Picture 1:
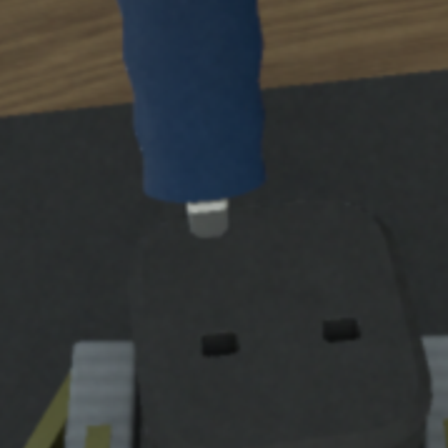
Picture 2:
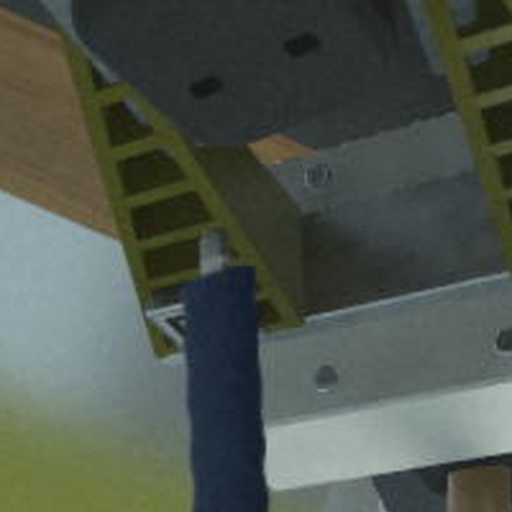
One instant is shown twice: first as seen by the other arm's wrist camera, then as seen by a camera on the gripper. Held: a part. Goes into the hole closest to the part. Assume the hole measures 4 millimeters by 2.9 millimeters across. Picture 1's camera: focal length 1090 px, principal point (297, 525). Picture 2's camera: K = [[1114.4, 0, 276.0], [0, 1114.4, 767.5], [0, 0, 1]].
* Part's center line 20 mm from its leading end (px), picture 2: (224, 392)
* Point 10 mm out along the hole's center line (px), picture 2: (211, 167)
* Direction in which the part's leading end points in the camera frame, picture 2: [-0.06, -1.00, 0.04]
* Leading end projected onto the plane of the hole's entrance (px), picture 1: (219, 343)
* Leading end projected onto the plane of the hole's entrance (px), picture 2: (206, 87)
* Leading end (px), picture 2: (215, 231)
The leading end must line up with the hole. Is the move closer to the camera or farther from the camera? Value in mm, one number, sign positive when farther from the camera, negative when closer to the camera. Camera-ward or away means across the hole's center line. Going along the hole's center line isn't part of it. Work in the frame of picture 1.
0.0
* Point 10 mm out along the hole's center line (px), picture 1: (214, 284)
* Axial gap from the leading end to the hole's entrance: 17.9 mm
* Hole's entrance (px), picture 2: (206, 87)
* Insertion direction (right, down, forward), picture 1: [-0.01, 0.43, 0.90]
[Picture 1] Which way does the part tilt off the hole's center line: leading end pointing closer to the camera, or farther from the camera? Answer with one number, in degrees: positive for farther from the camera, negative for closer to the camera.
-0.2
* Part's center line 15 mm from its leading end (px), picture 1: (198, 102)
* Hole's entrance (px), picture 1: (219, 343)
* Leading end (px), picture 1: (209, 230)
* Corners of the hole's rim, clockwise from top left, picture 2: (186, 87), (214, 75), (227, 88), (199, 100)
